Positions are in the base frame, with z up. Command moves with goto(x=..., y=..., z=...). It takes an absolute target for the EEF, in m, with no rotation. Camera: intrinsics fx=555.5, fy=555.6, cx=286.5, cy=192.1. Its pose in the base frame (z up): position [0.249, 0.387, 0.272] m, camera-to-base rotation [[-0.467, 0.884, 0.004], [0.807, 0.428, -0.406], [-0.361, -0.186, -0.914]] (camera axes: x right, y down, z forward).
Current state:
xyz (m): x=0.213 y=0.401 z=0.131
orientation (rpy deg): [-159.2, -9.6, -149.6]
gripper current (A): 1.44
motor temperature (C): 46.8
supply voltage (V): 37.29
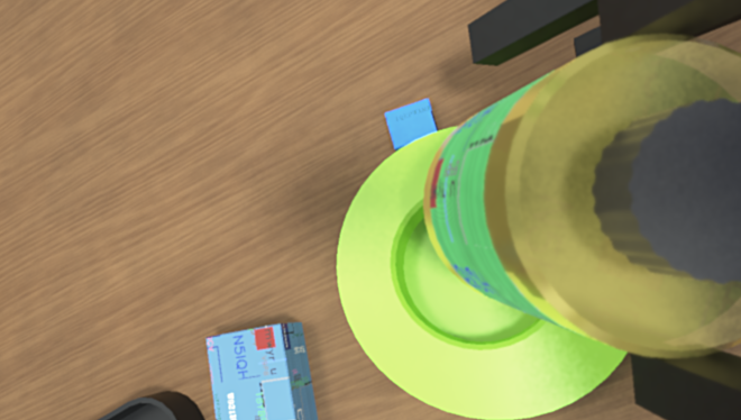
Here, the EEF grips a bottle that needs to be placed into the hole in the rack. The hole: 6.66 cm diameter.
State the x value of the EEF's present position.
0.213
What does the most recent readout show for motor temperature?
46.8 C
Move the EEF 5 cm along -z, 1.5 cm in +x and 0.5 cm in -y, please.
goto(x=0.228, y=0.396, z=0.081)
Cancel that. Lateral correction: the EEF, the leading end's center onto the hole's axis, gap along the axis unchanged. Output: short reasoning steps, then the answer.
Now at x=0.213 y=0.401 z=0.131
Move by x=0.023 y=-0.009 z=0.000
x: 0.213 + 0.023 = 0.236
y: 0.401 - 0.009 = 0.392
z: 0.131 + 0.000 = 0.131
Answer: goto(x=0.236, y=0.392, z=0.131)
